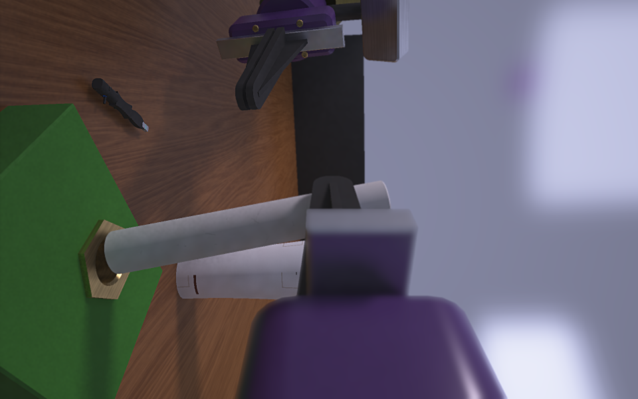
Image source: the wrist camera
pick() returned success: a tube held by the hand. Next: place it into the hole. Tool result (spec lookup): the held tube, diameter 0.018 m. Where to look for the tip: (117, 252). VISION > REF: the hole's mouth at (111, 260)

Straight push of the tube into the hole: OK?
Not yet. Tilt the tube's back end 9° down in the image, pivoting on its tip. Shift the tube 3.2 mm down in the image and 2.2 mm away from the camera. Then slide it straight in.
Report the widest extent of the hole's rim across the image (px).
45 px
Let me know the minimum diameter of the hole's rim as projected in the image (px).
26 px
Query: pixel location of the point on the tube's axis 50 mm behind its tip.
(236, 229)
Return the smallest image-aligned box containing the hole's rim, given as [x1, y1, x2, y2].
[97, 238, 123, 283]
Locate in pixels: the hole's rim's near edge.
(97, 261)
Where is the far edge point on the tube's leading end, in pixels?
(128, 252)
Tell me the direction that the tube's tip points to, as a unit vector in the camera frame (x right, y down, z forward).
[-0.98, 0.19, -0.03]
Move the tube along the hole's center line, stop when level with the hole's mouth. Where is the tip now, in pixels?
(108, 252)
